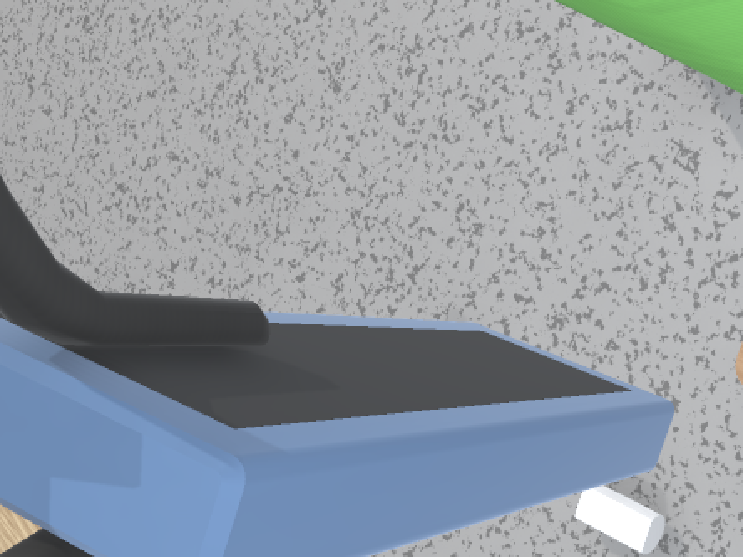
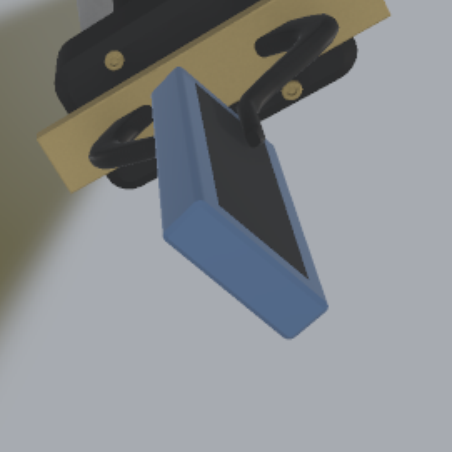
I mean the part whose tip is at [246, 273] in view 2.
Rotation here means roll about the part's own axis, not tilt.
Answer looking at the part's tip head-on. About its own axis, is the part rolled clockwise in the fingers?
No
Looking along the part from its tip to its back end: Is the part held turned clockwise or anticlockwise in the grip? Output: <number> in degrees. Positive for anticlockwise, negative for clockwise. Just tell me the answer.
+18
